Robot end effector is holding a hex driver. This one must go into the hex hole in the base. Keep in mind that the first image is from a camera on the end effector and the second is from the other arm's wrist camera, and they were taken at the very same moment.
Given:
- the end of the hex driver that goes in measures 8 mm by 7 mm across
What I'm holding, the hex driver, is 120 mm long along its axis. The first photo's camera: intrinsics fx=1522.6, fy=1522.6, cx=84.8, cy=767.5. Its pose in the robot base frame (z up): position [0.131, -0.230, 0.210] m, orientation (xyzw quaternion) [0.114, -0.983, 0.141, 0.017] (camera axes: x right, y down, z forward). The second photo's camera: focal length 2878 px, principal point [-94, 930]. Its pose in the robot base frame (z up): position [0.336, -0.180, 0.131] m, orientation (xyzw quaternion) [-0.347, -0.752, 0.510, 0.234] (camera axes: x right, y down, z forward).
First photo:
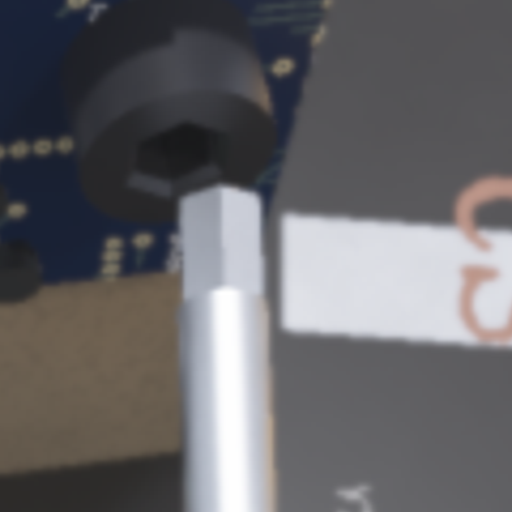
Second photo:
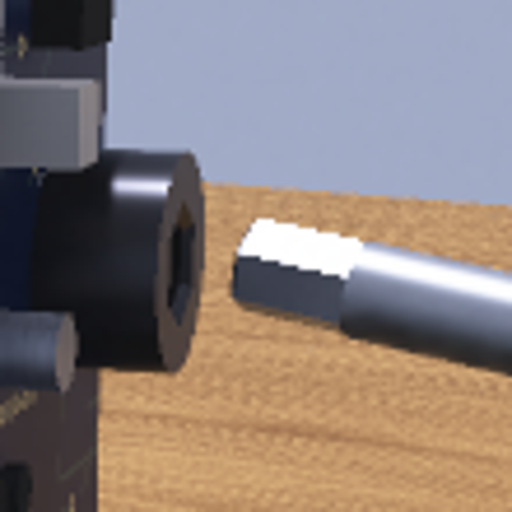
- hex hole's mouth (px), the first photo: [178, 160]
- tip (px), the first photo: [218, 203]
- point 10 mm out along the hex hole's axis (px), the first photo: [199, 255]
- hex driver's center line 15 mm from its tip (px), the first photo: [224, 362]
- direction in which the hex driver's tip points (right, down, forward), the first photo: [-0.02, -0.99, 0.13]
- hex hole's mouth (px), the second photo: [181, 264]
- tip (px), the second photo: [245, 263]
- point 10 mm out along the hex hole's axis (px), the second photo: [299, 269]
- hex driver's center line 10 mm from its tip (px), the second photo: [357, 289]
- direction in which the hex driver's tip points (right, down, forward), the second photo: [-0.89, -0.30, 0.35]
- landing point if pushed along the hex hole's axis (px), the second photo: [189, 260]
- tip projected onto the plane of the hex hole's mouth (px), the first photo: [208, 158]
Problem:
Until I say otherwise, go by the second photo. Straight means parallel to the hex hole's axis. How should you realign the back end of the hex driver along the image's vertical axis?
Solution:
Tilt it up
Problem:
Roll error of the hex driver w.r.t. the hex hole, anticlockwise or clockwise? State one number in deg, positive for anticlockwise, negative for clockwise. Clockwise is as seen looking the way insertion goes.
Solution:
7
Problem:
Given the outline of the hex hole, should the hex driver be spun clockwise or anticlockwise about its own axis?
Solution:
clockwise
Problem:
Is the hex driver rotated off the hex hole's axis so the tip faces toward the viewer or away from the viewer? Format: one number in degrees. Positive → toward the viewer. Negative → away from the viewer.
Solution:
-7
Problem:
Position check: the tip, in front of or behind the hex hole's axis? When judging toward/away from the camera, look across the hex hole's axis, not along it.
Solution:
behind
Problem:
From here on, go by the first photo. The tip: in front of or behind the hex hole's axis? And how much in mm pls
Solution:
behind, 0.9 mm
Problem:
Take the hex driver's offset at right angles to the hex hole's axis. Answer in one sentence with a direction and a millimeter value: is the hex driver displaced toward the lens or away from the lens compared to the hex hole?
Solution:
It is displaced 0.9 mm away from the lens.
